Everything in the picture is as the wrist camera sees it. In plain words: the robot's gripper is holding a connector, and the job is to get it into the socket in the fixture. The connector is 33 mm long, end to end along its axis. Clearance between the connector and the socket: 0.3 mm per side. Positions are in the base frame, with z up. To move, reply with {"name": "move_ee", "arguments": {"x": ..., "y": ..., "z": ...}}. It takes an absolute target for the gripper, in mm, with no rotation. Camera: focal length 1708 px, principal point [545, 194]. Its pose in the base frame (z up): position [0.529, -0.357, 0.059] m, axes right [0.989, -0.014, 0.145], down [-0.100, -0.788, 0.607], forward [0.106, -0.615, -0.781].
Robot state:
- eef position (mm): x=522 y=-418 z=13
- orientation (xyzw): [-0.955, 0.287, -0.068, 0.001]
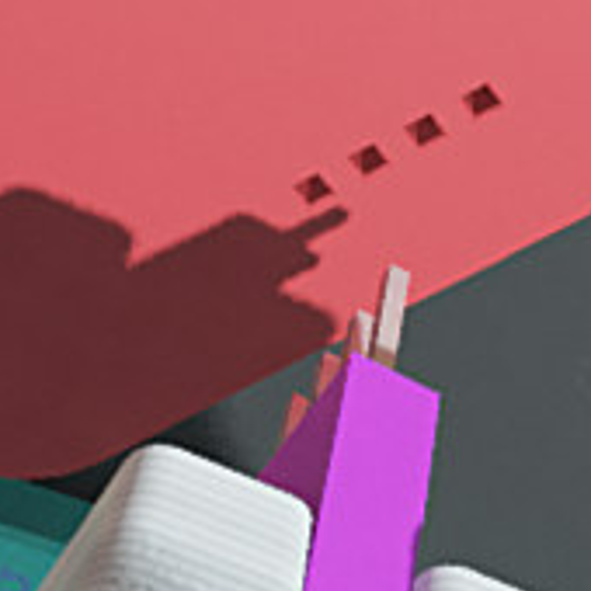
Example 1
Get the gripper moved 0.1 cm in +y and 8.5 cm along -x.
{"name": "move_ee", "arguments": {"x": 437, "y": -417, "z": 13}}
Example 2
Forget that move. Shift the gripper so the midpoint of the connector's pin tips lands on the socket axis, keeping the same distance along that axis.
{"name": "move_ee", "arguments": {"x": 526, "y": -412, "z": 13}}
